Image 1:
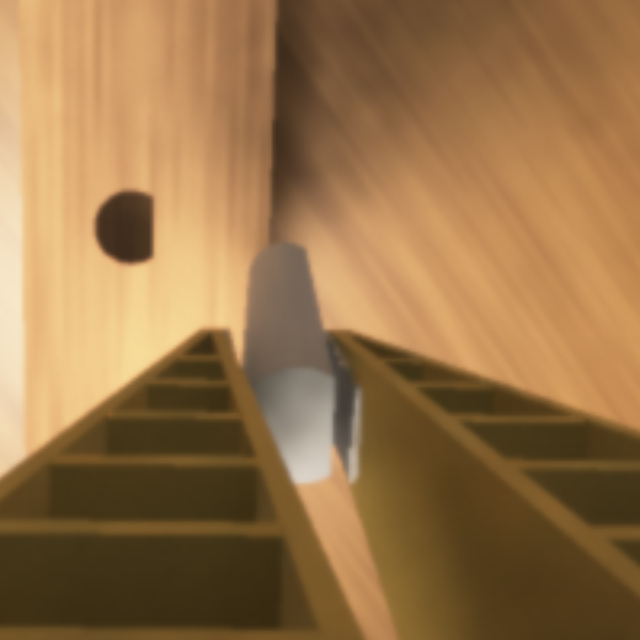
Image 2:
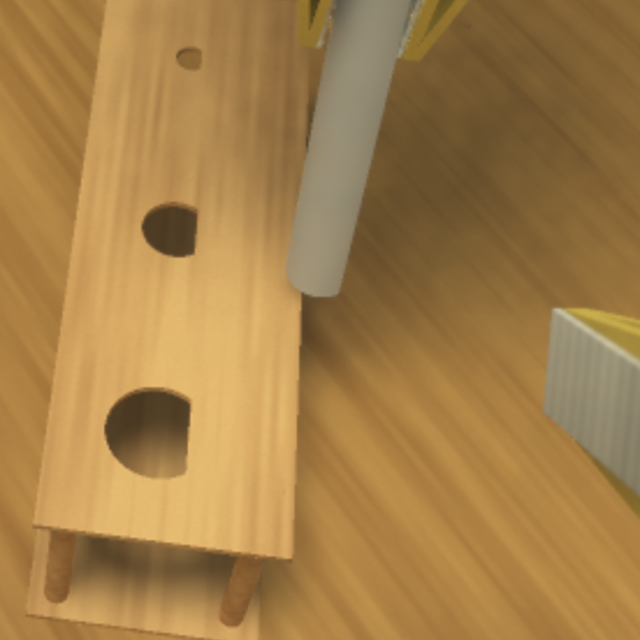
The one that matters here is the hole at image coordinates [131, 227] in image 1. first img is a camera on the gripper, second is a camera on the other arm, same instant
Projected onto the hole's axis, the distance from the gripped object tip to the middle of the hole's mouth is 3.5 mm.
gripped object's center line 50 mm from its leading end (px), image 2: (358, 94)
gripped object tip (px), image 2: (319, 269)

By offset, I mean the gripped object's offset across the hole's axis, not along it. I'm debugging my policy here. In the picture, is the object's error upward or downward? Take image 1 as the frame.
Downward

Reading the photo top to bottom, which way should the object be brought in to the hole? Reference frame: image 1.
Toward the top
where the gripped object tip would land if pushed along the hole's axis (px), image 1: (282, 274)
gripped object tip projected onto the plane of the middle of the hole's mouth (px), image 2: (316, 280)

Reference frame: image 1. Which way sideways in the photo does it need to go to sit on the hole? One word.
left
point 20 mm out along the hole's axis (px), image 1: (125, 244)
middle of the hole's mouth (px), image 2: (176, 229)
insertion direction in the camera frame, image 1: [0.03, -0.22, 0.98]
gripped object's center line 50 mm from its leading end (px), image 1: (289, 339)

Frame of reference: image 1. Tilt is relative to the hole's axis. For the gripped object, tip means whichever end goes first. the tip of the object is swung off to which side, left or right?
right

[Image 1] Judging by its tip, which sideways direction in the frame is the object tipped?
Right
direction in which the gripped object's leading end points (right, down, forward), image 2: [0.03, 0.58, 0.81]
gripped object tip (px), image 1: (284, 278)
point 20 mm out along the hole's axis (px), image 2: (188, 166)
